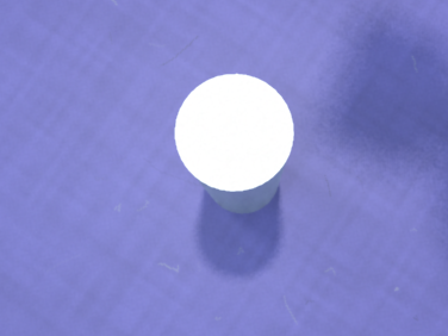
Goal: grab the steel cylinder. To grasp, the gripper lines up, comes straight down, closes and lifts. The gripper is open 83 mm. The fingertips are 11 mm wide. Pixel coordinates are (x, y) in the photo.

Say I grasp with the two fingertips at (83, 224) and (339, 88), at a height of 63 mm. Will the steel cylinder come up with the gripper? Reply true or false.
true
